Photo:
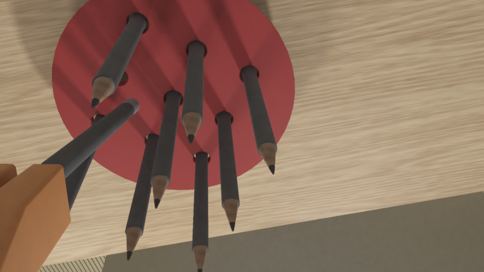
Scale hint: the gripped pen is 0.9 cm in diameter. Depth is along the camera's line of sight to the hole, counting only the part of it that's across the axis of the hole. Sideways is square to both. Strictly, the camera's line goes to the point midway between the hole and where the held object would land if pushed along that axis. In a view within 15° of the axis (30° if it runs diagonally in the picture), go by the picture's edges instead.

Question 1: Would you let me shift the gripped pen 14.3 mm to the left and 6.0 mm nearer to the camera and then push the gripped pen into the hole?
Not yet. Tilt the gripped pen's rear end 11 degrees to the right and 12 degrees further from the camera, pivoting on its leading end. Then make that move, and push it straight in.

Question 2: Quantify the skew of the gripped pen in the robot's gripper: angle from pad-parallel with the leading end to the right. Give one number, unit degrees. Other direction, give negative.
0
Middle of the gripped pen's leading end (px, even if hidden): (132,105)
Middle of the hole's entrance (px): (117,76)
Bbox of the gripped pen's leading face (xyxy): [126, 99, 138, 110]
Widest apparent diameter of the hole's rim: 21 px
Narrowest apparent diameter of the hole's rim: 17 px
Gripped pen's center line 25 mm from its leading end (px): (119,115)
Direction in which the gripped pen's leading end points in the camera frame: [-0.02, -0.30, 0.95]
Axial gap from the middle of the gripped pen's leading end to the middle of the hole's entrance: 15.5 mm
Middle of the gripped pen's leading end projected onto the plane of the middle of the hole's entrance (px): (136,93)
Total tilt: 16 degrees
